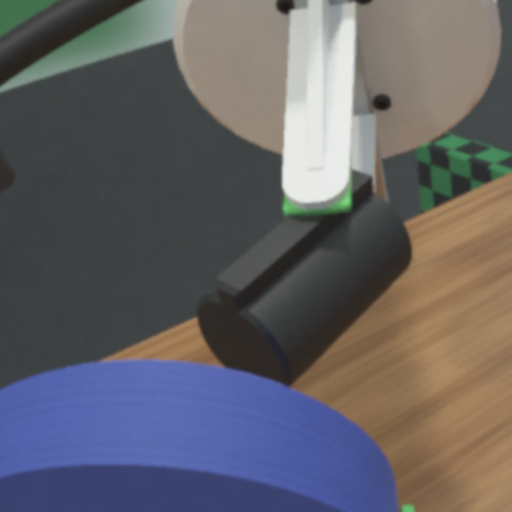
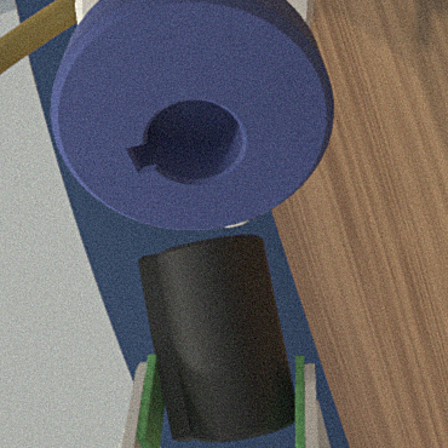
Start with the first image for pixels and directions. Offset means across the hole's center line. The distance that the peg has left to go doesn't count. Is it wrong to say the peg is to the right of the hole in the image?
No
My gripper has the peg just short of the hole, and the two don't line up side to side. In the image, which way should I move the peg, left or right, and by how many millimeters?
Left, 5 mm
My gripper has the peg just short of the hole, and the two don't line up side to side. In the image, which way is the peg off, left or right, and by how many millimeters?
Right, 5 mm
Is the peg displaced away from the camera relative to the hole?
Yes
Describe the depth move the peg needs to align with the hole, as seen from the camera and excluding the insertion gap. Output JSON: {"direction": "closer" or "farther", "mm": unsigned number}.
{"direction": "closer", "mm": 1}
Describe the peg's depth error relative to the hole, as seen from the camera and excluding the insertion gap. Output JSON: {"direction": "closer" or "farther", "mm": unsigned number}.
{"direction": "farther", "mm": 1}
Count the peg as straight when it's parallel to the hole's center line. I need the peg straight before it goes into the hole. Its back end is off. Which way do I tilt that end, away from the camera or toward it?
Away from the camera.
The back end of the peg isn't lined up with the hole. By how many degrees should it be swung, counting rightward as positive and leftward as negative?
-39.3°
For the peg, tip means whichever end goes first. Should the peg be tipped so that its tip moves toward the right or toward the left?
Its tip should move toward the right.
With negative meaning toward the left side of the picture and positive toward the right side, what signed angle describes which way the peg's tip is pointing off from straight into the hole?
-39.3°
